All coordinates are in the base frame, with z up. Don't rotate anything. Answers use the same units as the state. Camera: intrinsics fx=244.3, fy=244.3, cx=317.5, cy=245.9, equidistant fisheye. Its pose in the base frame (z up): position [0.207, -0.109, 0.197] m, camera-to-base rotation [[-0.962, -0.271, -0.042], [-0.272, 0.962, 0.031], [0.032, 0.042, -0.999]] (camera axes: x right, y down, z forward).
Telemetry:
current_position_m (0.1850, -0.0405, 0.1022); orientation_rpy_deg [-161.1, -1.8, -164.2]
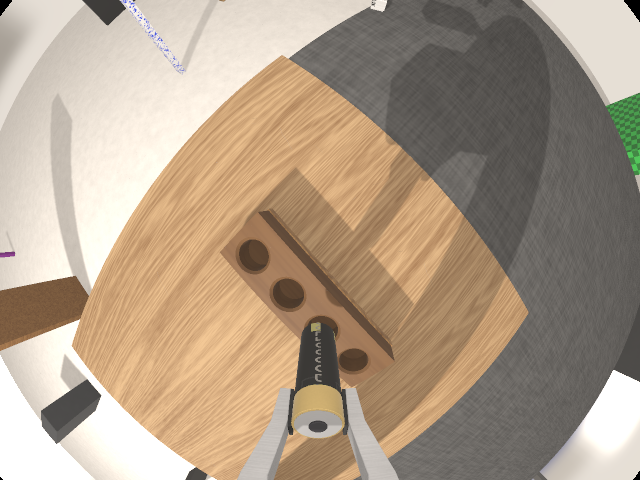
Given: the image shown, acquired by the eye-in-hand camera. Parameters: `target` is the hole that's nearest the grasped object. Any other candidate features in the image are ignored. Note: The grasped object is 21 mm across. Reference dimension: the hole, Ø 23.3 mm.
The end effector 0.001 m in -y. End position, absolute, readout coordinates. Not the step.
(0.1850, -0.0415, 0.1022)
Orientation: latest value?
[-161.1, -1.8, -164.2]
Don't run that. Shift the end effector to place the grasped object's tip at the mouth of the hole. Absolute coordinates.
(0.1795, -0.0352, 0.0762)
